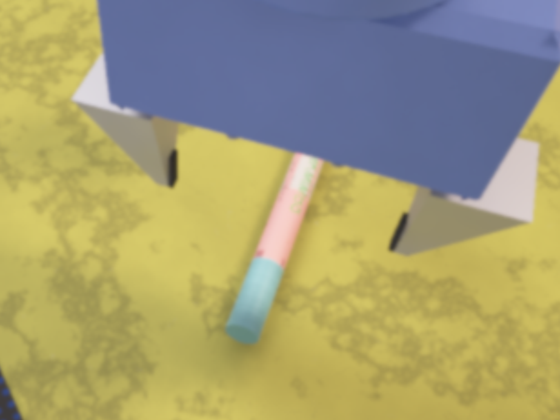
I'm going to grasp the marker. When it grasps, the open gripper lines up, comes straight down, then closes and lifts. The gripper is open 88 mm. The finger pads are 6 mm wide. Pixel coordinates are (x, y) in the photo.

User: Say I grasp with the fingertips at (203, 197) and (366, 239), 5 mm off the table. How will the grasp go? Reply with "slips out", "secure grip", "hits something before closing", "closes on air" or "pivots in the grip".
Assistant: secure grip
